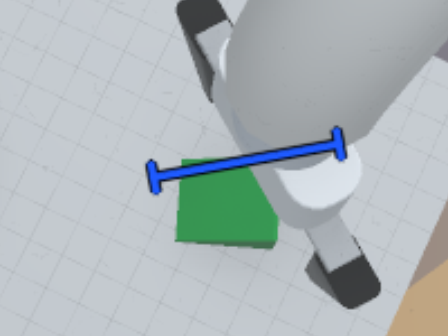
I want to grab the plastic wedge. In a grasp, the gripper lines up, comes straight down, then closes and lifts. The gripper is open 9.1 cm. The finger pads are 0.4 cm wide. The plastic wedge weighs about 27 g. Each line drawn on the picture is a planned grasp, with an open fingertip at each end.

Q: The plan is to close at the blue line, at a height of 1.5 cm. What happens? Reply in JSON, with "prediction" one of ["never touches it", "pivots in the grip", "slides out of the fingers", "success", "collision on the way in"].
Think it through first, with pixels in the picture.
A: Open fingertips: (153, 177) and (338, 144)
Way in: clear.
The fingers overlap it by 1.0 cm from their tips.
They meet a corner or a slope.
That's too steep for friction to hold.
Answer: {"prediction": "slides out of the fingers"}
